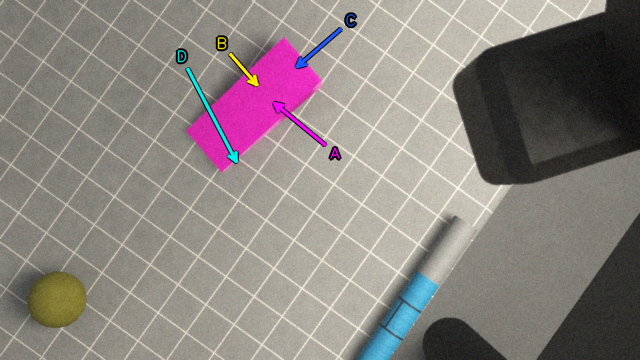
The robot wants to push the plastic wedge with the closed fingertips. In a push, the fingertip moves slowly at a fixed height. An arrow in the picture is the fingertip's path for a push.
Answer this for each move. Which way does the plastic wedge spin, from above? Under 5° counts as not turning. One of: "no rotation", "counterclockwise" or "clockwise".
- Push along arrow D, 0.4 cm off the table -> counterclockwise
